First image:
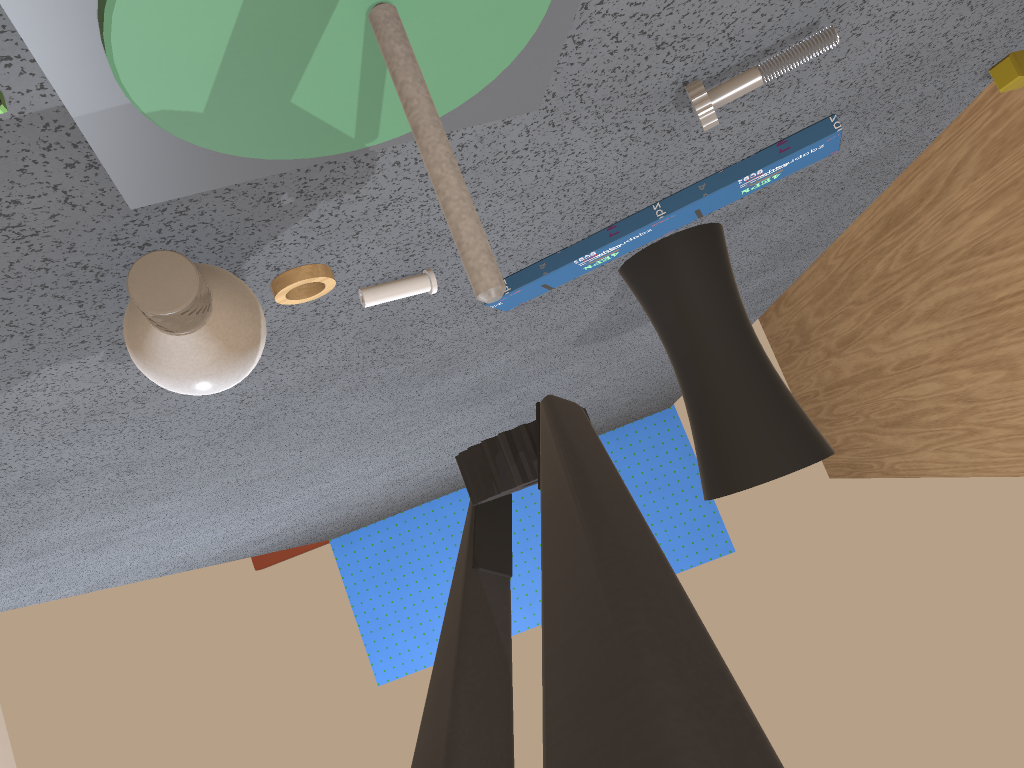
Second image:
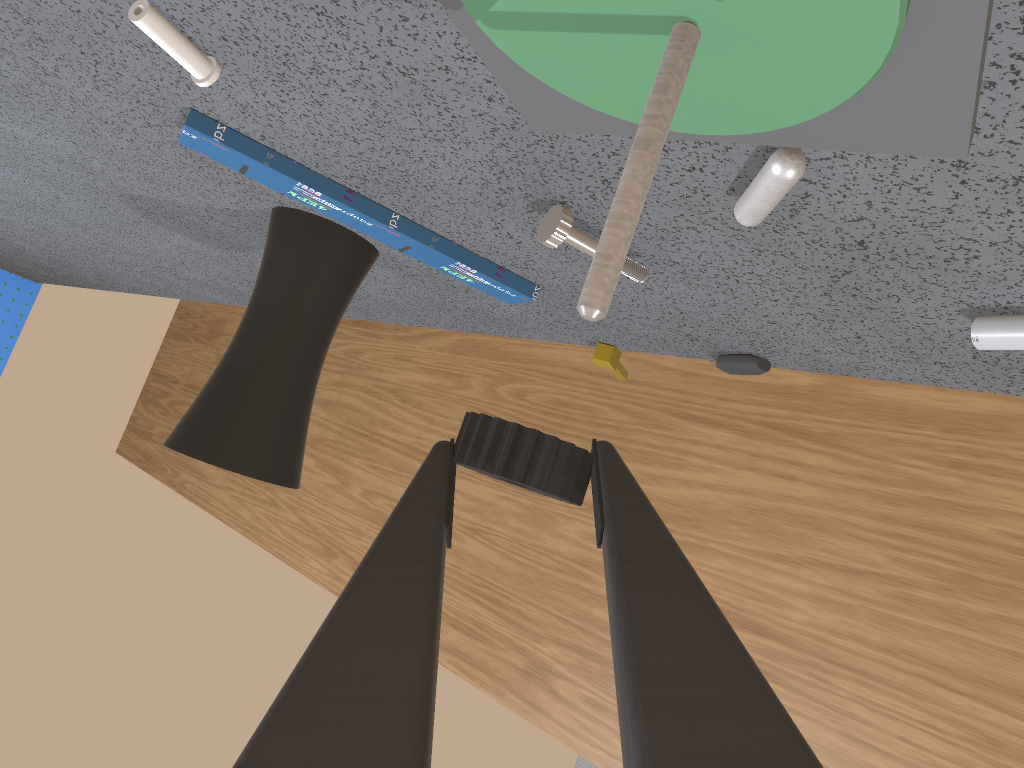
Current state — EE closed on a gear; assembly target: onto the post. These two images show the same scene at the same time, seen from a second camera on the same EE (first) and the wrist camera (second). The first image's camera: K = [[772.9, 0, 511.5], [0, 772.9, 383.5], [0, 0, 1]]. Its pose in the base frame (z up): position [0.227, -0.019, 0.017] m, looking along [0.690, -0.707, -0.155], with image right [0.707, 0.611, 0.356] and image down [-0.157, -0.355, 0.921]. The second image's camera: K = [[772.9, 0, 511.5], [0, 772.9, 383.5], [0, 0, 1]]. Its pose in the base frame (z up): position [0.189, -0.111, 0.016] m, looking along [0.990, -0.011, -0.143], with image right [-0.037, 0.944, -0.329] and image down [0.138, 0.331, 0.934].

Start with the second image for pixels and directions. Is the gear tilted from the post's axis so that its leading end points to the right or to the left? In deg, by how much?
0°
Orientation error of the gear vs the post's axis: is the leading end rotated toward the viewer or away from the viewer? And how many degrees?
0°
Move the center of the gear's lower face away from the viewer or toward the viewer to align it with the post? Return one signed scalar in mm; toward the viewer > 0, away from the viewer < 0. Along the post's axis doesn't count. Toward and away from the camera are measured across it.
-2.6
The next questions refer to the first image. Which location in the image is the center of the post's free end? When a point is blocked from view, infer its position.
(494,299)
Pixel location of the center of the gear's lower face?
(520,433)
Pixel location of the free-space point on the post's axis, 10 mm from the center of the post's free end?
(516,356)
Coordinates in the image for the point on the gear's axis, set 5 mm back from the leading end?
(531,462)
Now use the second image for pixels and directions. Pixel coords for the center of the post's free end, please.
(588,318)
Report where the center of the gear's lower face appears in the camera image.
(531,435)
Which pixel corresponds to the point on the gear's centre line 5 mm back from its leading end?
(520,465)
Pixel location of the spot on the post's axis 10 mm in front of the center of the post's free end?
(569,374)
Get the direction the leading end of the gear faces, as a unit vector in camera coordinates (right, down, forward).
[0.33, -0.93, 0.15]
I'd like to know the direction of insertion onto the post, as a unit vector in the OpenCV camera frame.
[0.33, -0.93, 0.14]
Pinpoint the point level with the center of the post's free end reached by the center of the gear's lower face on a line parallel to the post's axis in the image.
(574,309)
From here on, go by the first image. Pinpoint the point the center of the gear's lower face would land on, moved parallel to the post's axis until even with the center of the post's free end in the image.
(472,308)
